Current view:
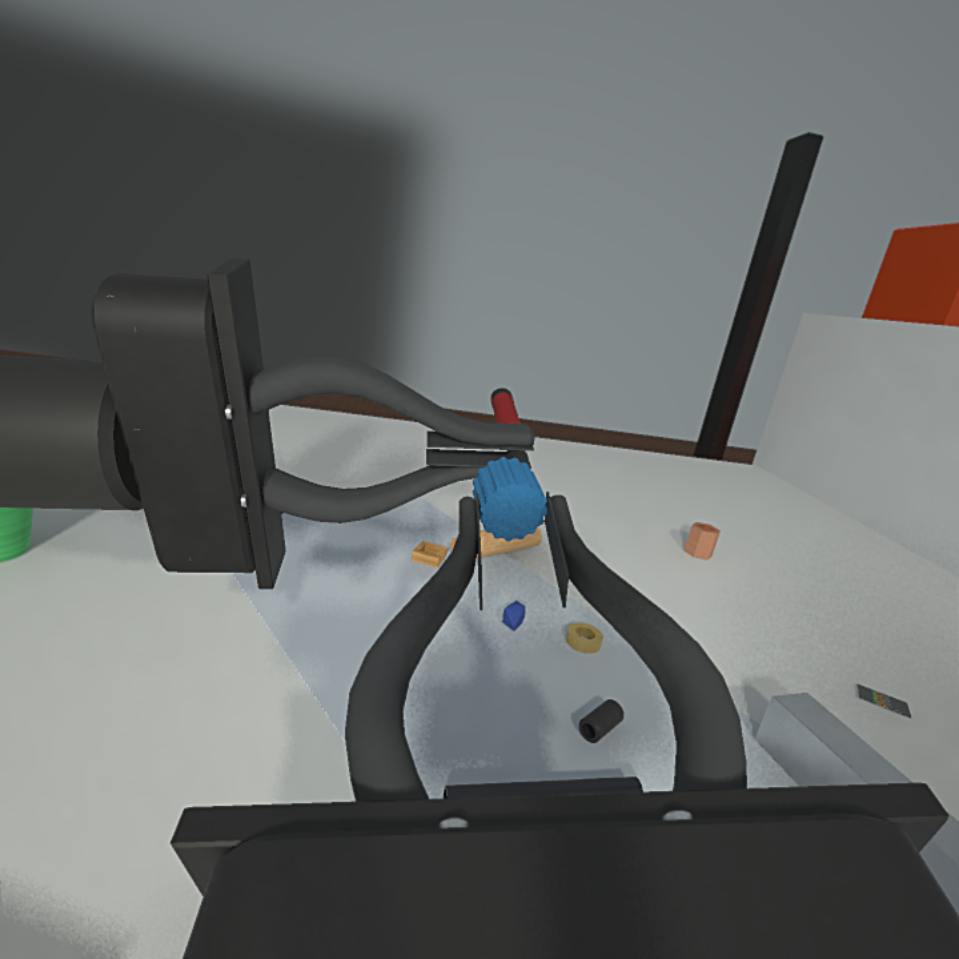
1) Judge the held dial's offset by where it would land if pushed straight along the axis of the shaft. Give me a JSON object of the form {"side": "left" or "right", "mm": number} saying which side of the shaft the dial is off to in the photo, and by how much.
{"side": "left", "mm": 7.0}

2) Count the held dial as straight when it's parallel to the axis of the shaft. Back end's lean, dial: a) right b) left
a

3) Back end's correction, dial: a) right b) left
b

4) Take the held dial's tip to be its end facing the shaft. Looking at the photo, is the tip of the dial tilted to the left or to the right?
To the left.

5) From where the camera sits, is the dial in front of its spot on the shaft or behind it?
in front

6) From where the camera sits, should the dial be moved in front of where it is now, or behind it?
behind
